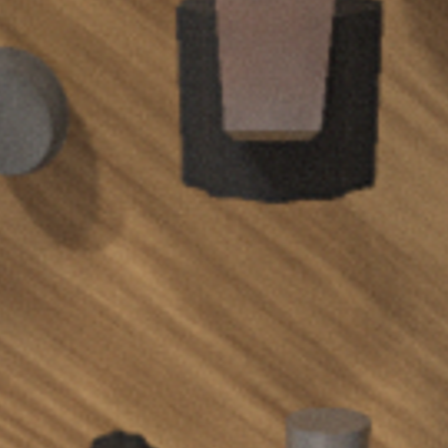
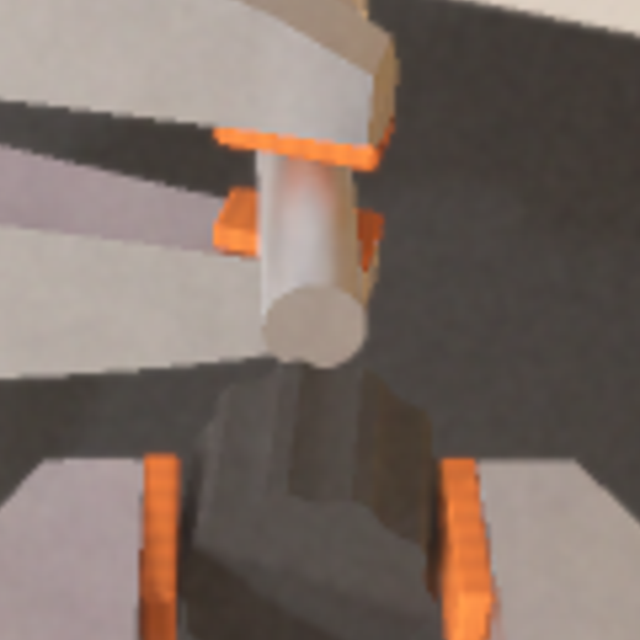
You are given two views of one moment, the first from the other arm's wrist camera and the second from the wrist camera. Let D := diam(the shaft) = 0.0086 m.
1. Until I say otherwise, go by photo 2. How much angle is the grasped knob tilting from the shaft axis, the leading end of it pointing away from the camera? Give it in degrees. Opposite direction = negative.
1
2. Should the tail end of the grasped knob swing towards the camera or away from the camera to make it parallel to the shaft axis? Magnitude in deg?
Away, 1 deg
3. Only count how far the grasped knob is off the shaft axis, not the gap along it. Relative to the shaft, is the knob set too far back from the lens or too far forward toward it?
Too far forward toward the lens, 5.2 mm.
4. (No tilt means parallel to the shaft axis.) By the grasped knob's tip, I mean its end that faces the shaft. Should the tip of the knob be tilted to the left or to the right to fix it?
The tip should be tilted to the left.
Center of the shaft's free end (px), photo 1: (328, 420)
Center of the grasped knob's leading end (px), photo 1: (279, 177)
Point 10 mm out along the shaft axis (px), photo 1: (331, 318)
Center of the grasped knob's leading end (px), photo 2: (317, 459)
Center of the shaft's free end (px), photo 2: (314, 328)
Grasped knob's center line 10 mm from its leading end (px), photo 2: (307, 552)
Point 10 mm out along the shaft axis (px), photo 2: (319, 404)
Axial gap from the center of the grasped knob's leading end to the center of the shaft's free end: 22.9 mm
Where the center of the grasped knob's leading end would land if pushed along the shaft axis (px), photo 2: (306, 276)
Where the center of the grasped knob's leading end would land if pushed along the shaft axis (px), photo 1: (277, 423)
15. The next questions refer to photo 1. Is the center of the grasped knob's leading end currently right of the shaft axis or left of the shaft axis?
Left
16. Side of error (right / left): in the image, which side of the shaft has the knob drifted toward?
Left
